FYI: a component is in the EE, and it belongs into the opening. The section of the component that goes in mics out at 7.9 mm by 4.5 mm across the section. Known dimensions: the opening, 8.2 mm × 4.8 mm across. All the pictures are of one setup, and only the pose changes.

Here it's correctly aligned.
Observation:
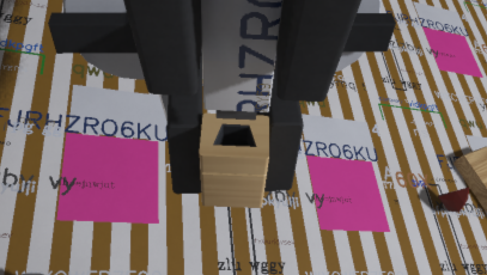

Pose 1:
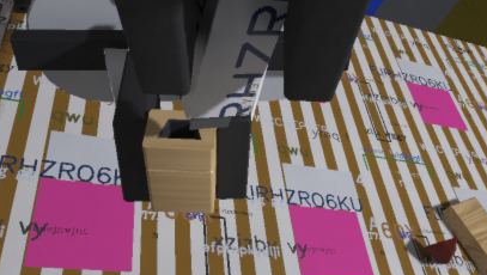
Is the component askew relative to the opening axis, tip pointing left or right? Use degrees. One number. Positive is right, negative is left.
-12.3
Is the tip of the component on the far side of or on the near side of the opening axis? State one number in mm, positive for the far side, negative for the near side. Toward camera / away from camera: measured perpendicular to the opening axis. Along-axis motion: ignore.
-5.4

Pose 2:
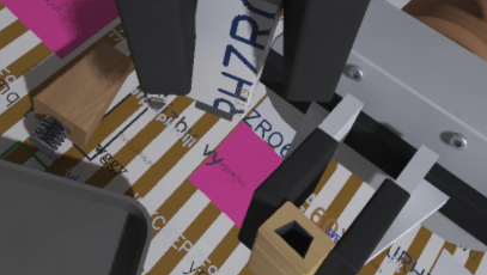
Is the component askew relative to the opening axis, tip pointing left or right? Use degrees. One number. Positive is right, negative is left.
-4.1
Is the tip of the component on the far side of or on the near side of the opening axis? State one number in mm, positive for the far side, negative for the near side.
9.8
